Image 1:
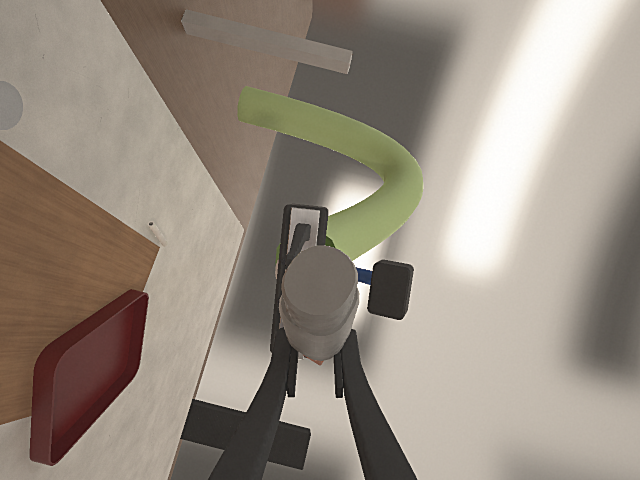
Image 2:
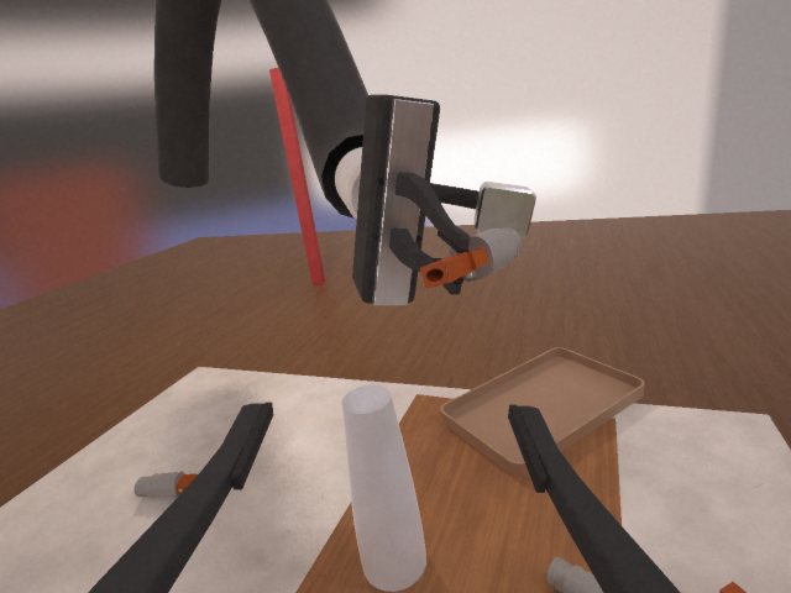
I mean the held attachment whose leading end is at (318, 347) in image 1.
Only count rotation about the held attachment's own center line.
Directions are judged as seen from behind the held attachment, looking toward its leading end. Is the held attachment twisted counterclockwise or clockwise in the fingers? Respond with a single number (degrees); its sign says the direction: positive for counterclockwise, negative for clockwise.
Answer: -30
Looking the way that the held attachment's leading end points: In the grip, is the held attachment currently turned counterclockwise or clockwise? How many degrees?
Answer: 30° clockwise
